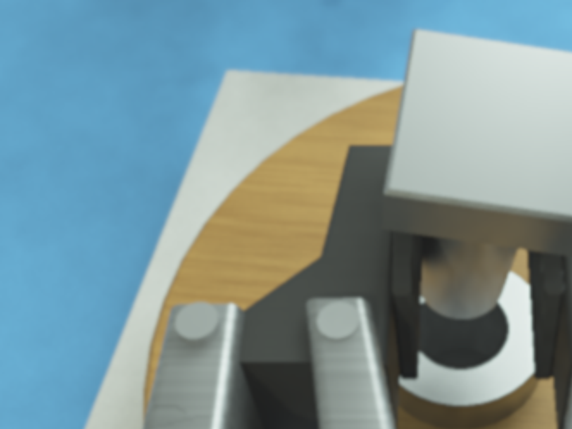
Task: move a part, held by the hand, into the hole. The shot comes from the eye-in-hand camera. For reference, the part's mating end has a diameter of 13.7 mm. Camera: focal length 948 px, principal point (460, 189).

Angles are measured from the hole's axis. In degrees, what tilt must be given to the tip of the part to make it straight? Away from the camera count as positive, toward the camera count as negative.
-12°

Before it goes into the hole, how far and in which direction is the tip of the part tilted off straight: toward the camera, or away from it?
12° away from the camera

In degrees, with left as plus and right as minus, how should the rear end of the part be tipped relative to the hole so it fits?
+6°

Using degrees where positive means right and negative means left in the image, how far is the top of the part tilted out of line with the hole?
6°

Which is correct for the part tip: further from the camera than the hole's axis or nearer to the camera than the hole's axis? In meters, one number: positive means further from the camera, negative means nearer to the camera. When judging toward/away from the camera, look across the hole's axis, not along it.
-0.001

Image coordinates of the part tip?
(460, 276)

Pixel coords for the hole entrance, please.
(460, 327)

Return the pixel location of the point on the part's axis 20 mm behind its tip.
(475, 216)

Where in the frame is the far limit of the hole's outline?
(460, 286)

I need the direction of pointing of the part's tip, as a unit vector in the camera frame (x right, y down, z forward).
[-0.10, 0.48, 0.87]

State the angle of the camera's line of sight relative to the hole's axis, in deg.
33

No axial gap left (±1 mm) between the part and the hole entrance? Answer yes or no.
No

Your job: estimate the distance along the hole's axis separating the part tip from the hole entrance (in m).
0.016

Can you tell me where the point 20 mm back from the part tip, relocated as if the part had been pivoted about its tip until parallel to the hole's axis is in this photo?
(460, 189)

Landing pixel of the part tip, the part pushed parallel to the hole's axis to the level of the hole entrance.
(461, 334)

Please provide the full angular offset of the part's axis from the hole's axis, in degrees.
14
